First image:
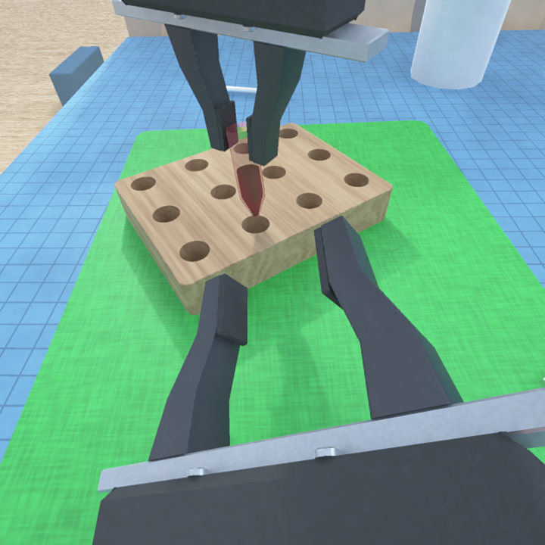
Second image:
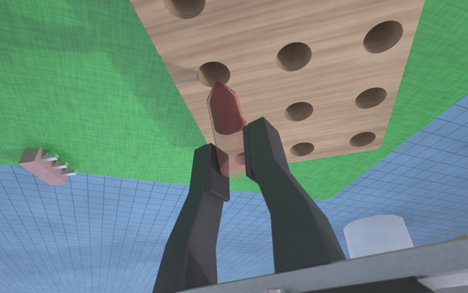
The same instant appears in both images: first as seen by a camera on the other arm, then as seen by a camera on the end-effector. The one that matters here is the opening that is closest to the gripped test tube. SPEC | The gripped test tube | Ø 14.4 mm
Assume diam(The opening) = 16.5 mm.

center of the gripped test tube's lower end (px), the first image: (256, 216)
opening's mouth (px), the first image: (255, 224)
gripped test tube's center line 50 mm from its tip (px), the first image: (240, 128)
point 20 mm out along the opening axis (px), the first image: (253, 195)
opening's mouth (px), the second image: (213, 75)
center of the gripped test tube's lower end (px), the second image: (217, 82)
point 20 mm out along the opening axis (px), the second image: (213, 105)
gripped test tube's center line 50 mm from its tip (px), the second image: (238, 165)
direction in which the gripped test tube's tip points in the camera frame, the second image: [-0.19, -0.77, 0.61]
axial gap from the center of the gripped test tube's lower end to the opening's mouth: 4.2 mm
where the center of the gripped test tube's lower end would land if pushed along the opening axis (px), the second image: (217, 76)
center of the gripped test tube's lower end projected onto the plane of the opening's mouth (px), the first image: (256, 221)
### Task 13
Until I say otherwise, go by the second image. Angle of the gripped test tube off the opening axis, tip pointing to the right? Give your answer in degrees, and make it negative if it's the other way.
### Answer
-9
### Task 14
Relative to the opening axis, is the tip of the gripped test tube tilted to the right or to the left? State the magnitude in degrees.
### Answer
left, 9°
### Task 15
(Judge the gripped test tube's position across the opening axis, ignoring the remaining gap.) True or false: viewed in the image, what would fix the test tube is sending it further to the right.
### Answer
False
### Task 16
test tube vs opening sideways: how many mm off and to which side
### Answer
1.9 mm, right
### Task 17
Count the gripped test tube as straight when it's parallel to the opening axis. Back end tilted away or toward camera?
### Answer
toward
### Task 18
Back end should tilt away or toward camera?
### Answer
away
